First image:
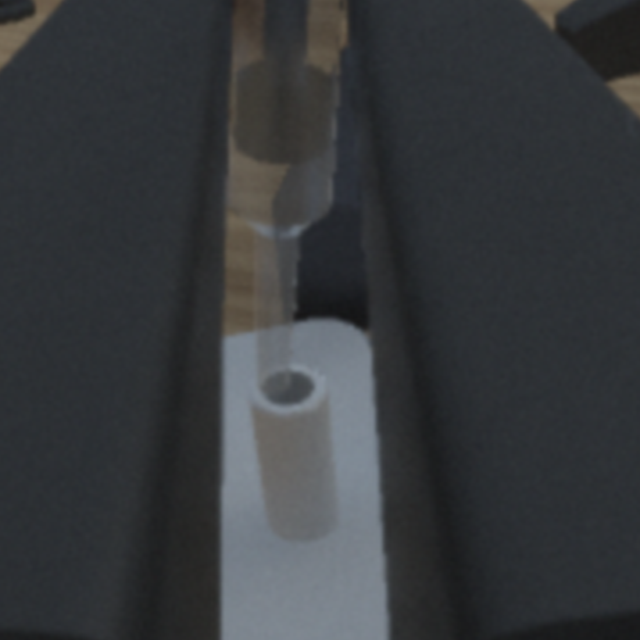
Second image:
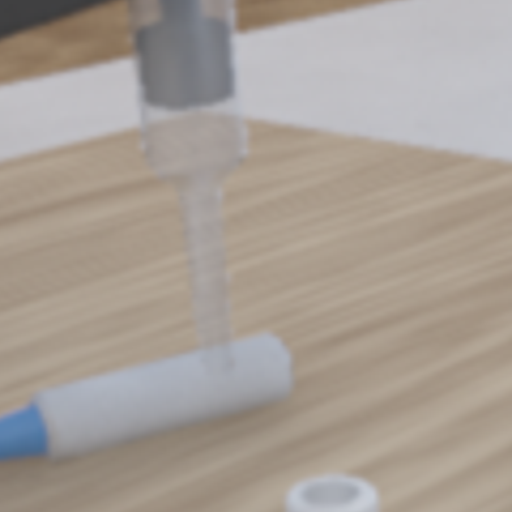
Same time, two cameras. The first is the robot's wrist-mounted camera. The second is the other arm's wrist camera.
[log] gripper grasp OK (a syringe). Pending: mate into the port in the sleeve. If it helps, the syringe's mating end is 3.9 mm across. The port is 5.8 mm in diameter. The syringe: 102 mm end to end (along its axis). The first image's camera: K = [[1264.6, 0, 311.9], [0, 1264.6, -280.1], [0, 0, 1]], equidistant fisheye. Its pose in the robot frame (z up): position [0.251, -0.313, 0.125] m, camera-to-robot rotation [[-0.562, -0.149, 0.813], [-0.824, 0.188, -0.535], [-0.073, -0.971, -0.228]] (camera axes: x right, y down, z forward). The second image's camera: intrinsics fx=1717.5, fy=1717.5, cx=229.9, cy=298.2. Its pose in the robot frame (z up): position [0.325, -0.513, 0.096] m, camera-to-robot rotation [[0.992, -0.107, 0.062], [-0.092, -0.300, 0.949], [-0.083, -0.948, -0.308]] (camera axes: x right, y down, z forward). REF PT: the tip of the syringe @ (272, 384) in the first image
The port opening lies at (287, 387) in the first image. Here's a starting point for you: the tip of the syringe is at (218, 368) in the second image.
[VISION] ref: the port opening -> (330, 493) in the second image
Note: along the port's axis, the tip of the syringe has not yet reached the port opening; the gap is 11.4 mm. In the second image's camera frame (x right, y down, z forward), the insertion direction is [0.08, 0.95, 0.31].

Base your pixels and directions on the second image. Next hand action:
Swing the syringe's back end 7.3° away from the viewer, pivoting on its lower end. Move the syringe 10 mm to the right and 6 mm toward the viewer. Then slide it straight in.
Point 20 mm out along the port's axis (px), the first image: (271, 247)
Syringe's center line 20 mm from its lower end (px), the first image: (278, 216)
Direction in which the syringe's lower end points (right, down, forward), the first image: [-0.04, 0.98, 0.17]
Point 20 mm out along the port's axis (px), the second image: (316, 294)
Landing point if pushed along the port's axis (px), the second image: (228, 476)
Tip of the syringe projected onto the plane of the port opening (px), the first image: (282, 461)
